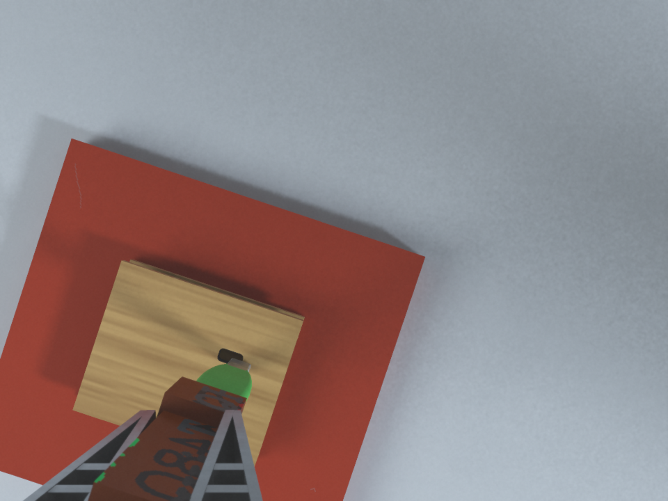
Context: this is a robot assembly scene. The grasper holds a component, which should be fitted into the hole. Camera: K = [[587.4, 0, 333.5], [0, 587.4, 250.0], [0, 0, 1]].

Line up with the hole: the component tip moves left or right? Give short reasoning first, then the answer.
Tip at (240, 365), hole at (230, 357)
Gap along the axis ≈ 0.4 mm
Pushed straight in, it lands at (240, 364)
Its miss has a component of 10.1 px right
Scale that way ≈ 3.73 px/mm
Offset = 10.1 / 3.73 = 2.7 mm
Answer: Left

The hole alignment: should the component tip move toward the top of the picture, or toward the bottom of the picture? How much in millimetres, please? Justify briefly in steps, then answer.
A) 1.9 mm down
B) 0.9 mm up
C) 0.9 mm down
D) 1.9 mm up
Tip at (240, 365), hole at (230, 357)
Gap along the axis ≈ 0.4 mm
Pushed straight in, it lands at (240, 364)
Its miss has a component of 7.2 px toward the bottom of the picture
Scale that way ≈ 3.72 px/mm
Offset = 7.2 / 3.72 = 1.9 mm
Answer: D

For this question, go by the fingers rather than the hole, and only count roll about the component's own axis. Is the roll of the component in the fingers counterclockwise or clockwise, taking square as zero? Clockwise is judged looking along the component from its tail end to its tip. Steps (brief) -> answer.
Across its tip, its midline runs from (230, 361) to (250, 368)
Square in the fingers, that would run from (229, 365) to (250, 365)
So it's rolled about 18° clockwise
Answer: Clockwise

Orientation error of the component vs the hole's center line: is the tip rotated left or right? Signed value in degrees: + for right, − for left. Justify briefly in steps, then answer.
Tip at (240, 365)
50 mm back along its center line: (195, 426)
If it were straight, that would be at (196, 424)
The difference has a component of 0.4 px left
At about 5.49 px/mm, that's 0.4 / 5.49 = 0.1 mm
Its tail end leans asin(0.1 / 50) = 0° that way
Answer: 0

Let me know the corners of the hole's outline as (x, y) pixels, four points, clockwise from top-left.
(220, 348), (243, 355), (239, 367), (217, 359)

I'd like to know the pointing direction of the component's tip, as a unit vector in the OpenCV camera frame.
[0.00, -0.03, 1.00]
